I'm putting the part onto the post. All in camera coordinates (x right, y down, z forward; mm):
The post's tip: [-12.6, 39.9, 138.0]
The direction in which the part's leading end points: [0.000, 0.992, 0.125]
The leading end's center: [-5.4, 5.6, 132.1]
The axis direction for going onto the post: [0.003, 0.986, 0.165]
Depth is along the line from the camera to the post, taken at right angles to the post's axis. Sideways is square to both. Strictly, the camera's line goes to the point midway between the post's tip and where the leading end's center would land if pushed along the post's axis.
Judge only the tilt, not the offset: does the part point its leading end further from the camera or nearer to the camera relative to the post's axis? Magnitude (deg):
nearer, 2°

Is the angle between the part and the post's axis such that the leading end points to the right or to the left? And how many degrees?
0°

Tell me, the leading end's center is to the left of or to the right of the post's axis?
right

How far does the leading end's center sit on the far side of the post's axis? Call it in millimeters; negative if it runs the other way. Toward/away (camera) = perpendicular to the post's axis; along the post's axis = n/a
-0.7
